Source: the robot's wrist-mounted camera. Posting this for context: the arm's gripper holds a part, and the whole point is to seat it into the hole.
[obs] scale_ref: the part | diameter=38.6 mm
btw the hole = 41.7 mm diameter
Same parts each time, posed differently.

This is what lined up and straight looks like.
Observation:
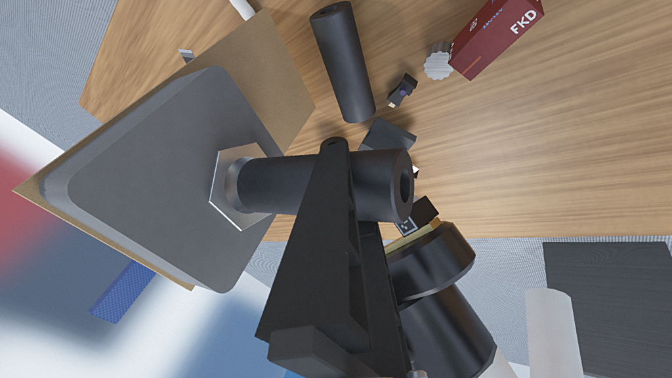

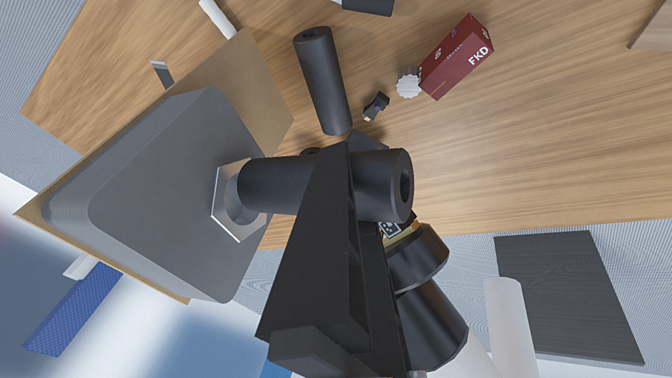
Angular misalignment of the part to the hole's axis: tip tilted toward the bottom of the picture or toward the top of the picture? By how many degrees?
up, 2°

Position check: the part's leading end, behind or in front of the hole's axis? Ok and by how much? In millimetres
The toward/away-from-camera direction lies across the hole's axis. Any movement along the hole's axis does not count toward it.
in front, 8 mm

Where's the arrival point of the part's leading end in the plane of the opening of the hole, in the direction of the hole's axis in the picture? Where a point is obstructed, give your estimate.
[237, 186]

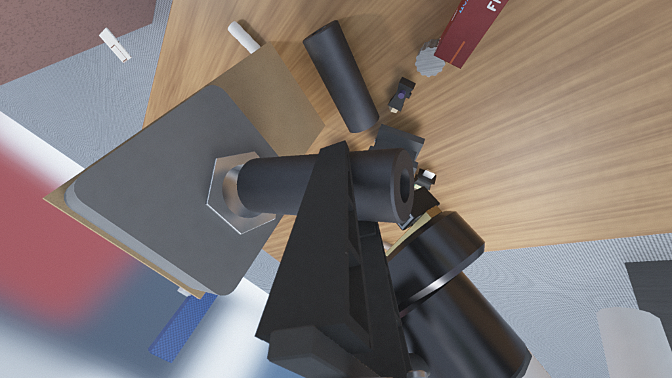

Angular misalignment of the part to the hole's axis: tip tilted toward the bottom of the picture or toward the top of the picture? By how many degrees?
up, 9°

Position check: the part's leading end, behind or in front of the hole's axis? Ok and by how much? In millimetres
in front, 3 mm

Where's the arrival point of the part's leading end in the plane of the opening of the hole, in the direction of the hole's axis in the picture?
[243, 189]

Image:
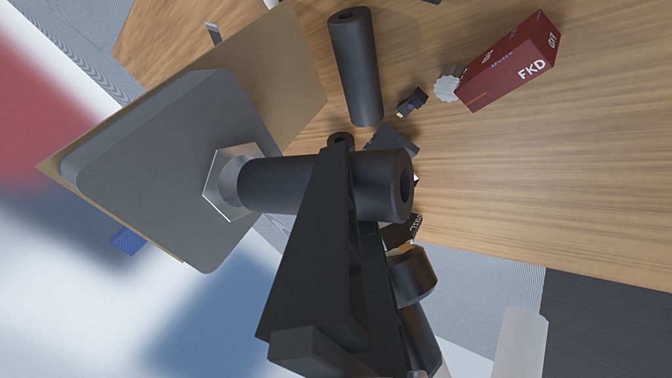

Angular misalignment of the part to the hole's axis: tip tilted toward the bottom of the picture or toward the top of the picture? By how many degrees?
down, 12°

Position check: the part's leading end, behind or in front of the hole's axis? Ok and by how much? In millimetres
in front, 7 mm

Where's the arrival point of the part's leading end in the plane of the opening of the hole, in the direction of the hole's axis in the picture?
[235, 178]

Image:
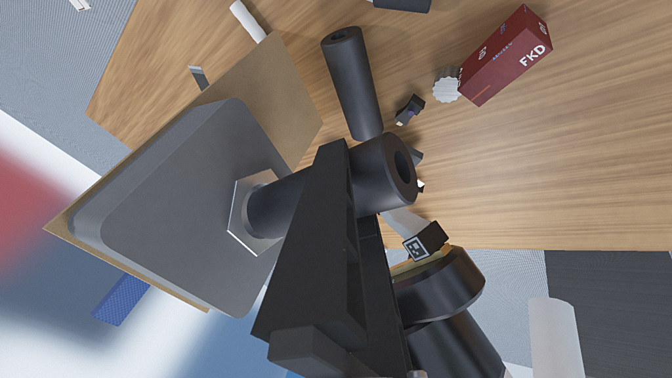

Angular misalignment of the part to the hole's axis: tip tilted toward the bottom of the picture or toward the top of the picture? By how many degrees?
down, 15°

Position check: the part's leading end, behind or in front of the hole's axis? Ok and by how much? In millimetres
in front, 2 mm

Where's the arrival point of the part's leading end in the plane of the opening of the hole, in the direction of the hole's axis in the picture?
[261, 212]

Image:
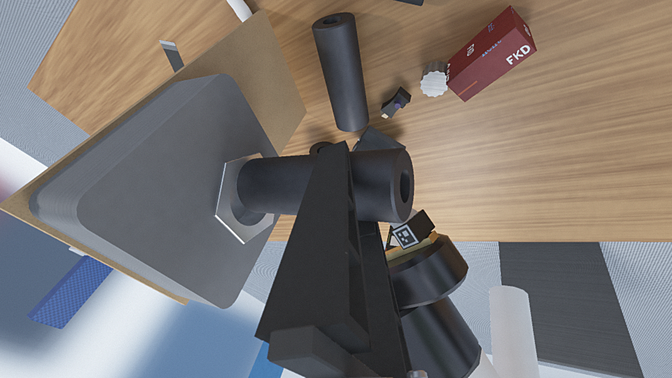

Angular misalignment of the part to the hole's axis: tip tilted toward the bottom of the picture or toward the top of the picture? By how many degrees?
down, 1°

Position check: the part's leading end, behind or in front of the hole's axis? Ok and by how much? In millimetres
behind, 1 mm

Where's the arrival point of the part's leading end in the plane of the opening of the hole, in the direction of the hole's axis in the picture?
[253, 185]

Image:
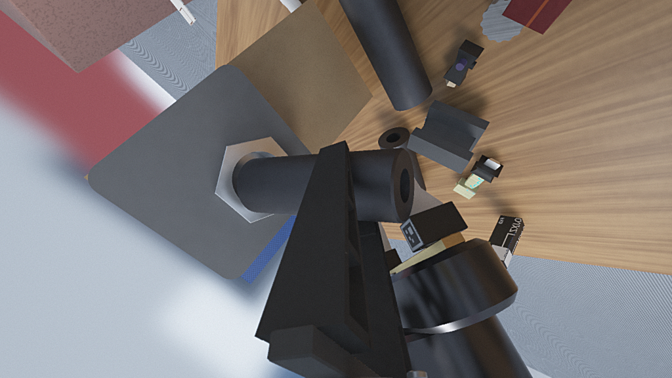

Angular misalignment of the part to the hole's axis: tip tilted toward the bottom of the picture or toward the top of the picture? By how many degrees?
down, 5°

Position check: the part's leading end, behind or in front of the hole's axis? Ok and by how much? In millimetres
in front, 4 mm

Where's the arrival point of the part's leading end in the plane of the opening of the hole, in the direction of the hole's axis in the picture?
[255, 184]

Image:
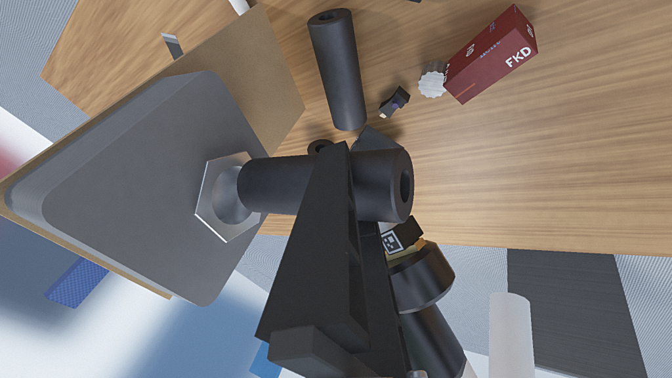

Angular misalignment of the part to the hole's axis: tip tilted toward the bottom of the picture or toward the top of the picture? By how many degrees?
down, 4°

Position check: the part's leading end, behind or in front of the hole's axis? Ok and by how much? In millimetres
behind, 7 mm

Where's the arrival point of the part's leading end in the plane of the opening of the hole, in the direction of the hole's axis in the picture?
[245, 184]
